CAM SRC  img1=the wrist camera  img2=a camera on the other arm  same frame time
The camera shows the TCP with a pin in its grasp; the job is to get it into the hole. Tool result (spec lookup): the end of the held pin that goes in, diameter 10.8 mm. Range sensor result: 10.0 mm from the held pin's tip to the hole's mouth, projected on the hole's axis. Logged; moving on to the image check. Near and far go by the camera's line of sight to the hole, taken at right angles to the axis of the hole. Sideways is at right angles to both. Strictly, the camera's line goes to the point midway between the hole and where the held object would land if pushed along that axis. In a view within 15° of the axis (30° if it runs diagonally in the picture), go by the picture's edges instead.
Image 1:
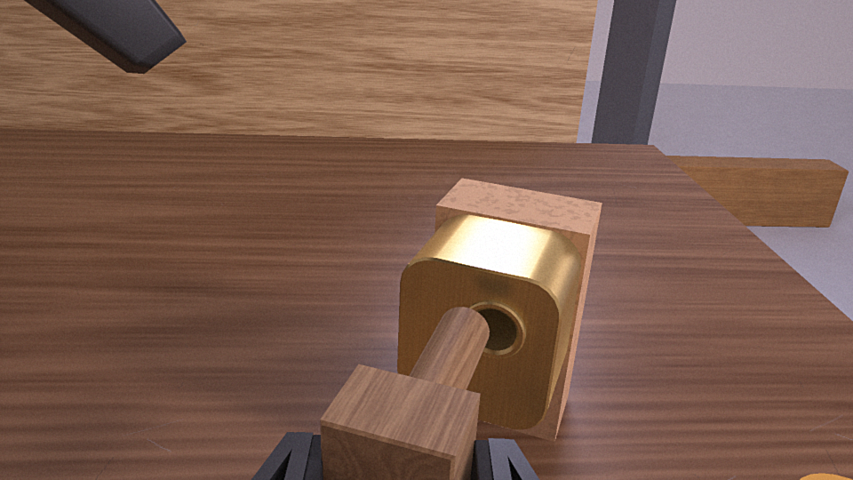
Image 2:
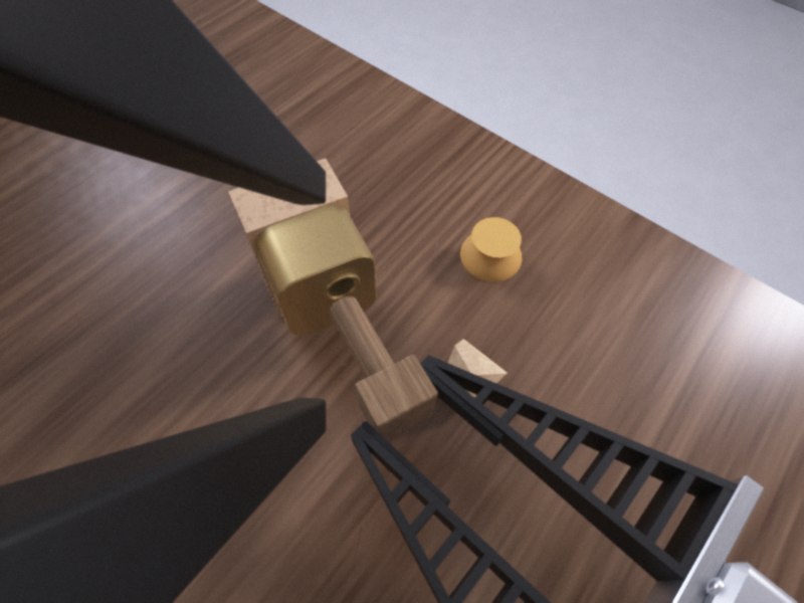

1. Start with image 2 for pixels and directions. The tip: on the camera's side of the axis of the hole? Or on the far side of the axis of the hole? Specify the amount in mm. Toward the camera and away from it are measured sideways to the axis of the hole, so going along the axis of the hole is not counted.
camera's side, 6.6 mm

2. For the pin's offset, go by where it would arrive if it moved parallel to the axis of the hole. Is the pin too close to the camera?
Yes.

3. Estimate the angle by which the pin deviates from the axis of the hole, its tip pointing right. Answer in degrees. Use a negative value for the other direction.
-3
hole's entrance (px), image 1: x=492, y=331
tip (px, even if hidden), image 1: x=465, y=327
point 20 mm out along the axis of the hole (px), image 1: x=466, y=382
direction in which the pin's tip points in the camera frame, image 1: [0.31, -0.41, 0.86]
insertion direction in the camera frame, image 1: [0.35, -0.40, 0.85]
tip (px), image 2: x=342, y=305
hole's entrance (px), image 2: x=342, y=288
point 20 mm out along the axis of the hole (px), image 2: x=364, y=331
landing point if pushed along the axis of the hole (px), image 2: x=331, y=284
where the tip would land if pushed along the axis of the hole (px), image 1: x=478, y=305
